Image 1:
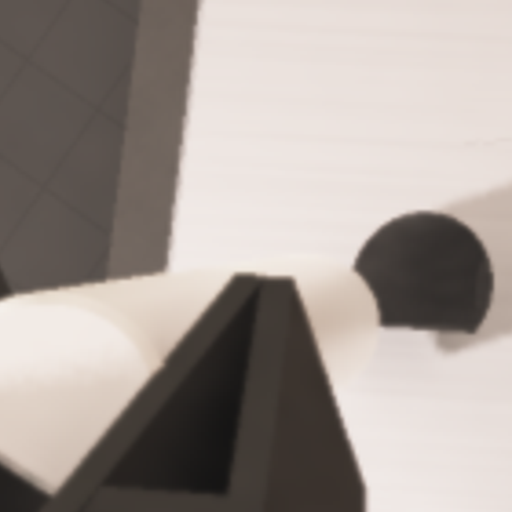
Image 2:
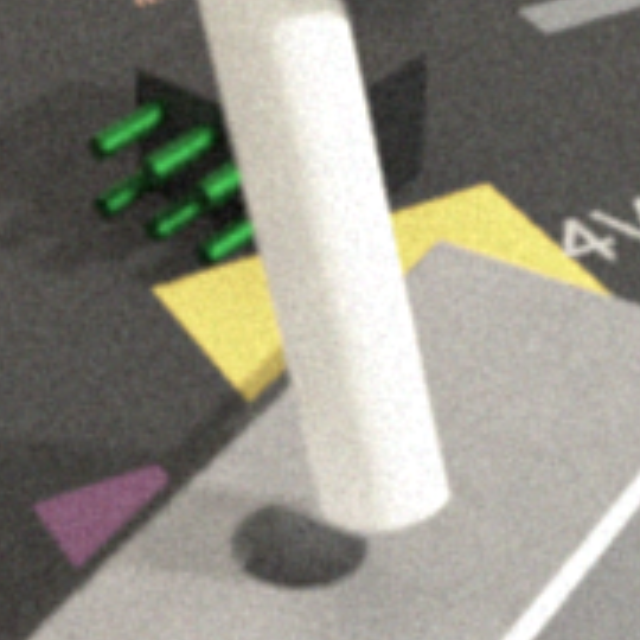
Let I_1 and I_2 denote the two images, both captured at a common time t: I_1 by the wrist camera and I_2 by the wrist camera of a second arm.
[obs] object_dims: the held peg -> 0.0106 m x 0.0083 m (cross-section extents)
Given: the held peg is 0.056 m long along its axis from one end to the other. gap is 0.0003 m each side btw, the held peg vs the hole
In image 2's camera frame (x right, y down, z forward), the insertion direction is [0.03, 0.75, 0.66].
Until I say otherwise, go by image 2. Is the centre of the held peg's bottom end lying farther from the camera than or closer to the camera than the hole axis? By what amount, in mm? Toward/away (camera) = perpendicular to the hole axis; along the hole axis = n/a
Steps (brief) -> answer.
Image 2: tip at (388, 497), hole at (299, 543)
Image 1: tip at (303, 326), hole at (421, 285)
Let g be the gap along the axis, d the offset away from image 2's camera, and s the offset to the right in image 2
s ≈ 7.1 mm
In image 2 it looks 3.5 mm out along the axis: 0.75 g + 0.66 d - 0.02 s = 3.5
In image 1 it looks 3.3 mm across the axis (down is positive): 0.87 d + 0.49 s = 3.3
Solving: g = 5.0 mm, d = -0.2 mm
Answer: Closer, 0.2 mm

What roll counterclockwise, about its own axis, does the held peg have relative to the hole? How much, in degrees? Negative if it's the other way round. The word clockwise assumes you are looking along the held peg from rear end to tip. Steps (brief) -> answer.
Across its tip, its midline runs from (348, 515) to (428, 480)
Matched to the hole, that would run from (364, 521) to (412, 474)
So it's rolled about 31° clockwise
Answer: -31

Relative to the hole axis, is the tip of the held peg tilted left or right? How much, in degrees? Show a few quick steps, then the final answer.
Tip at (388, 497)
30 mm back along its center line: (309, 145)
If it were straight, that would be at (396, 171)
The difference has a component of 87.4 px left
At about 14.03 px/mm, that's 87.4 / 14.03 = 6.2 mm
Its rear end leans asin(6.2 / 30) = 12° that way, so its tip points right
Answer: Right, 12 degrees

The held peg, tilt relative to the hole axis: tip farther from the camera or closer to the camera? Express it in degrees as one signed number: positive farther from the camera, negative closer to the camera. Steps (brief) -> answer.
If it were straight, the held peg would be seen about 50° from end-on
It's seen about 61° from end-on
Its rear end leans 61 - 50 = 11° farther from the camera, so its tip points closer to the camera
Answer: -11

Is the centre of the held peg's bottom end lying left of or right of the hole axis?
Right

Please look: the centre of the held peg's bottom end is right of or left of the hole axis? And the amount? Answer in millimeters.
Right, 7.1 mm
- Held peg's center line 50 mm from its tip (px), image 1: (86, 395)
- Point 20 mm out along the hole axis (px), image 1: (289, 280)
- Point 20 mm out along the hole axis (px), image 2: (297, 342)
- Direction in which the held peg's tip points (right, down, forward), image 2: [0.23, 0.84, 0.49]
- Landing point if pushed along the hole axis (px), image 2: (387, 546)
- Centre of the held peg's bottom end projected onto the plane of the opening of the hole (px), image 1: (336, 326)
